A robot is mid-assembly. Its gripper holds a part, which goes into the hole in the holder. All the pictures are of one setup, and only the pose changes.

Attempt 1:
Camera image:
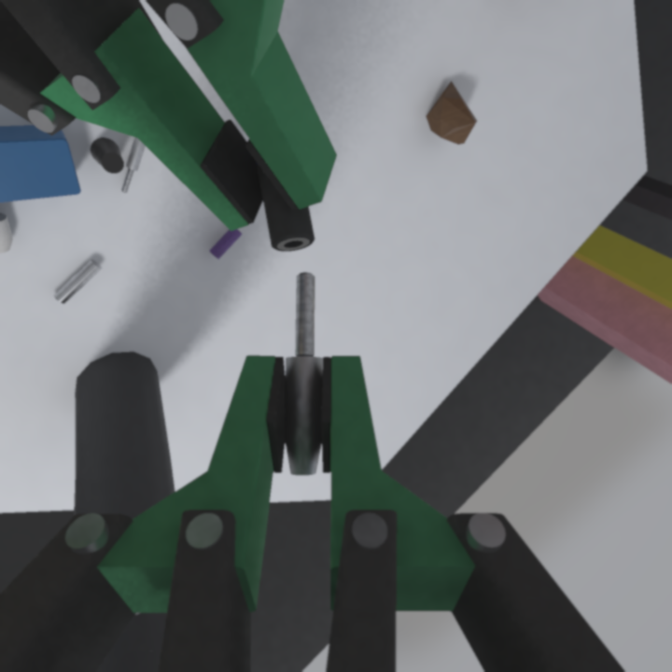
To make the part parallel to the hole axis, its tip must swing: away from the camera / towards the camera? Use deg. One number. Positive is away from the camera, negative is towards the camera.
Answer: -1

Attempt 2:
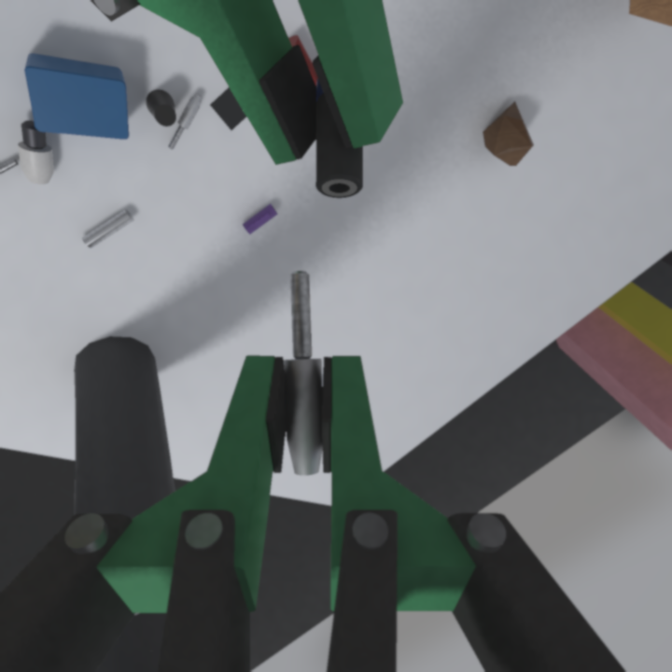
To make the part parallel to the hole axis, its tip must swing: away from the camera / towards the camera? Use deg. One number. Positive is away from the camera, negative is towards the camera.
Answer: 7

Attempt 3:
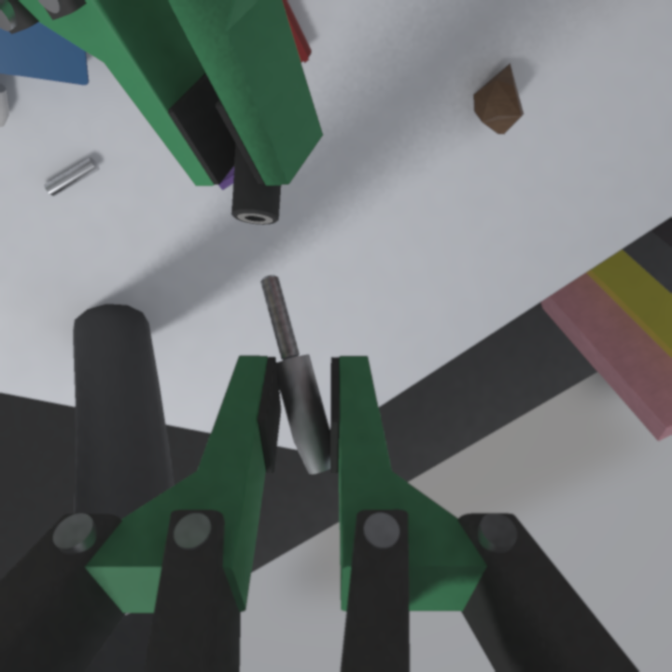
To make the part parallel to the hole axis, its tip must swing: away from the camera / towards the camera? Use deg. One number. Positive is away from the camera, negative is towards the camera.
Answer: -8

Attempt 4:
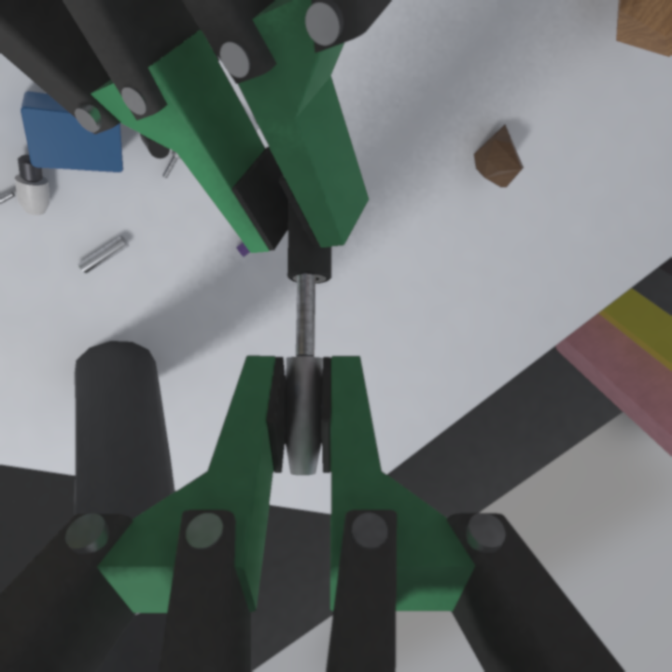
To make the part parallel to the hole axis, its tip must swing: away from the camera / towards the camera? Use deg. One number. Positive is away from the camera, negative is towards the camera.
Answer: 0

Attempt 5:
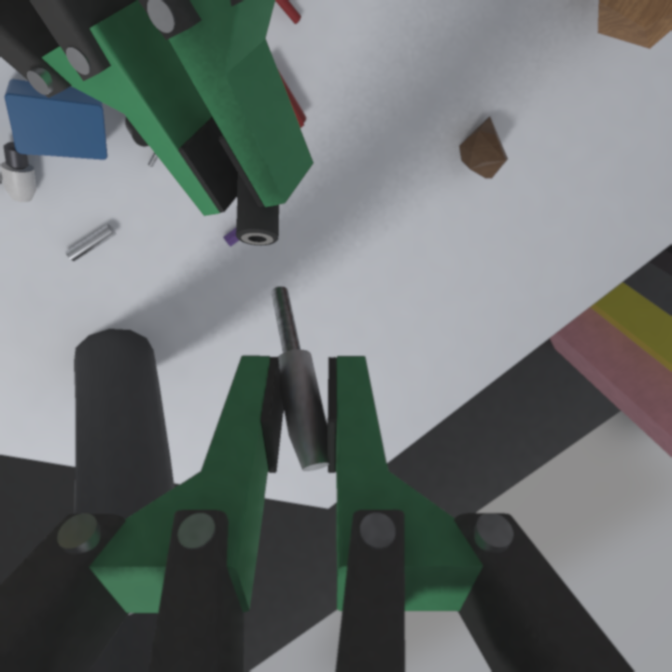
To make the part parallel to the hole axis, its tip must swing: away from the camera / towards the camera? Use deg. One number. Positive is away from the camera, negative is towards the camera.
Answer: -22

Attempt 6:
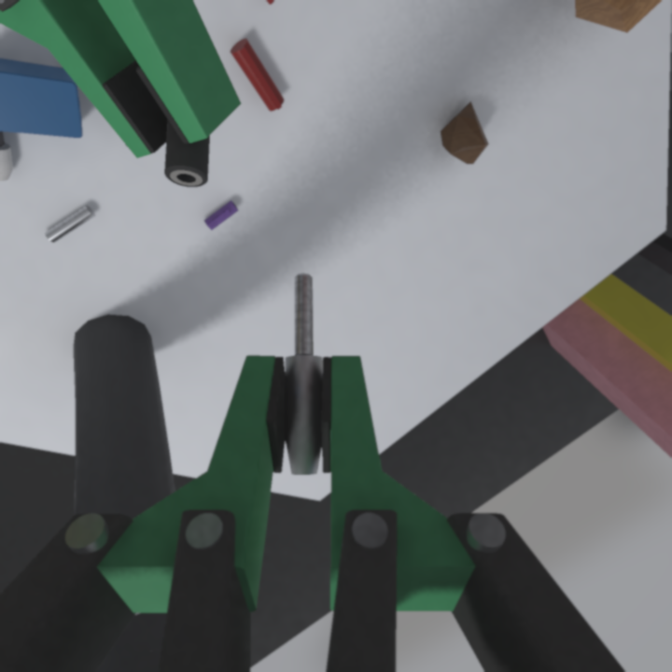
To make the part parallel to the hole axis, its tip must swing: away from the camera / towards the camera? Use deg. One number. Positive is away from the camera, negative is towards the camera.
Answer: -3

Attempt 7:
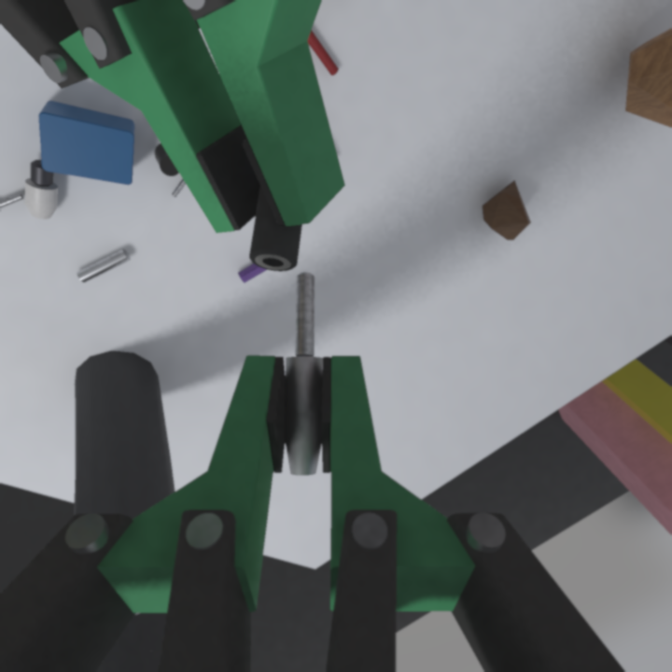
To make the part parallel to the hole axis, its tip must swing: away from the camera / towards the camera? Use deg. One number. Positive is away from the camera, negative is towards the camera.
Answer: 6

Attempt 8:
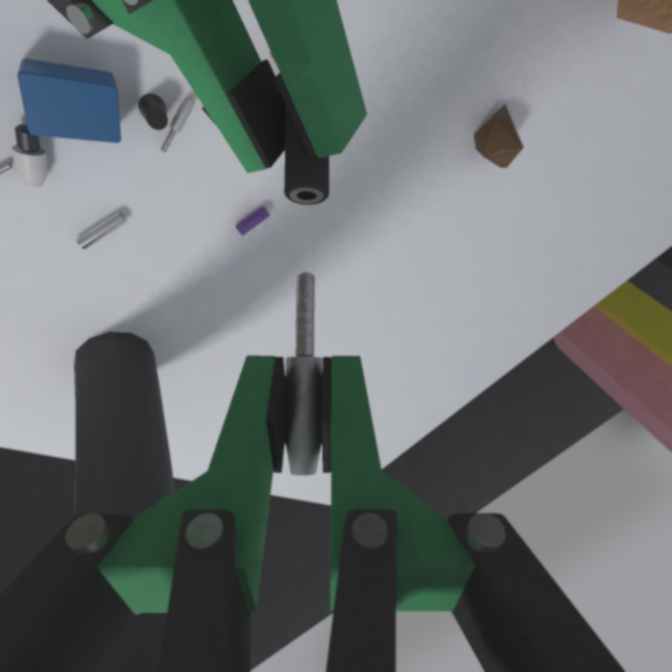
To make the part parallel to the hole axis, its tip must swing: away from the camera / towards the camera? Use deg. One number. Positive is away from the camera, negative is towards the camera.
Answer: 0
